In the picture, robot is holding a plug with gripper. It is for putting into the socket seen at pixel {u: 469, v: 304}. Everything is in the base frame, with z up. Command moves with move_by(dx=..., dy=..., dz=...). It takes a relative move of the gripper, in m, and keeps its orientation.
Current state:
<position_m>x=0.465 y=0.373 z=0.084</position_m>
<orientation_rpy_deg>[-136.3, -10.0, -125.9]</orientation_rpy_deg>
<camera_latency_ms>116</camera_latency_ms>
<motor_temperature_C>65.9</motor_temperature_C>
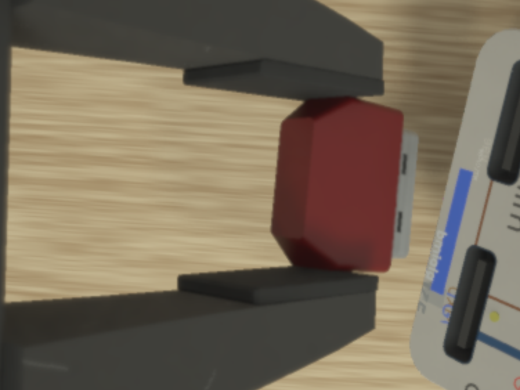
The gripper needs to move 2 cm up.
move_by(dx=0.000, dy=0.000, dz=0.020)
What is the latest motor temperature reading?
65.9 C
